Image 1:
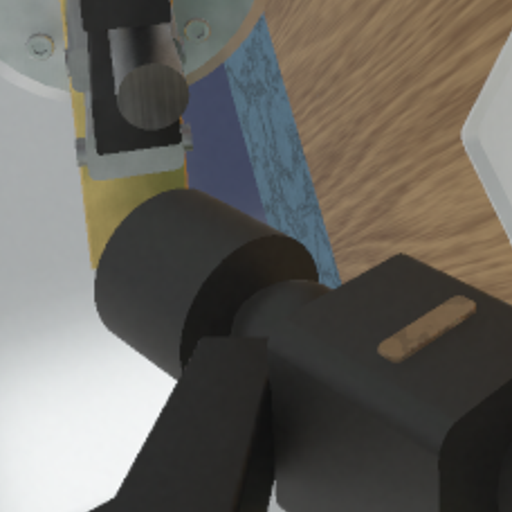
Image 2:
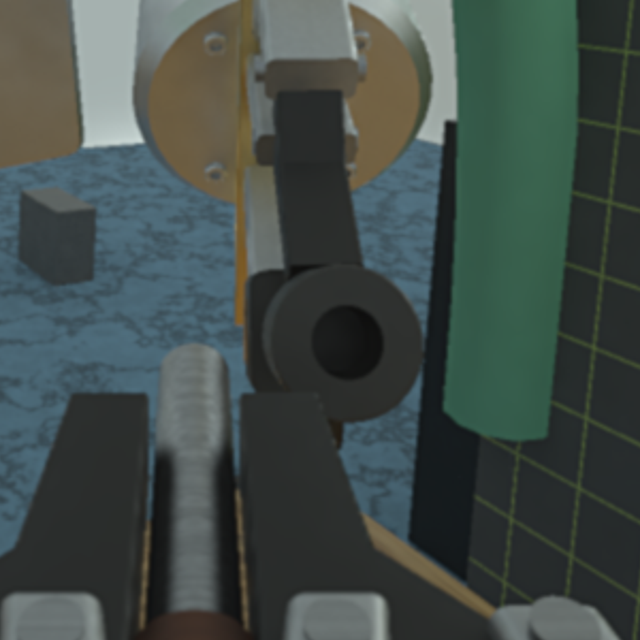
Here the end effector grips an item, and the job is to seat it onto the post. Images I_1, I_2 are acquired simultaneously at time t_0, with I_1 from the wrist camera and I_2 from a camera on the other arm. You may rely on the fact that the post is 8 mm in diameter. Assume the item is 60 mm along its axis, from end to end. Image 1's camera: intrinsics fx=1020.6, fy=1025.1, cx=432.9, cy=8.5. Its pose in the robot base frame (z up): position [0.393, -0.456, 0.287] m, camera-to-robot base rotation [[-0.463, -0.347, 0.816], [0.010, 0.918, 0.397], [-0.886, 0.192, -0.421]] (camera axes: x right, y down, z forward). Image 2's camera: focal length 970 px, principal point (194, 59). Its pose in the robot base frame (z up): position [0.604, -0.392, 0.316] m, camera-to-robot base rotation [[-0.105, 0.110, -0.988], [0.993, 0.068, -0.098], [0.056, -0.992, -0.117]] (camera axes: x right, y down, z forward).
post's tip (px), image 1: (153, 96)
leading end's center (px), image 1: (165, 264)
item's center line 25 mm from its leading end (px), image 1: (309, 354)
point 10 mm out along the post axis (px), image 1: (160, 129)
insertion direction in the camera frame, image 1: [-0.32, -0.27, 0.91]
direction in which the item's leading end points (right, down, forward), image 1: [-0.74, -0.19, 0.64]
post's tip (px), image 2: (194, 375)
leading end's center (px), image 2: (347, 342)
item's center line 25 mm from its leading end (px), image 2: (322, 334)
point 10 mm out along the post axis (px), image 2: (194, 328)
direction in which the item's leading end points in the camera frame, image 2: [-0.01, -0.24, -0.97]
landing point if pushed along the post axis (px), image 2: (355, 369)
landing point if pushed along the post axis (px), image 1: (160, 240)
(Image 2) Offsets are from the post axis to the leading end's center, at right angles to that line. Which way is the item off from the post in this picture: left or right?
right
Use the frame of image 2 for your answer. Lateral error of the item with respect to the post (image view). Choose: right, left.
Right
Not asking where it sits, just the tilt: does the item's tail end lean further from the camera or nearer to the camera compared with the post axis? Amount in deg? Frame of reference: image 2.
29° further
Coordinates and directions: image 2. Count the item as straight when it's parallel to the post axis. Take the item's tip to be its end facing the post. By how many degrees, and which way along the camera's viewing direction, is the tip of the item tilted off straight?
29° toward the camera
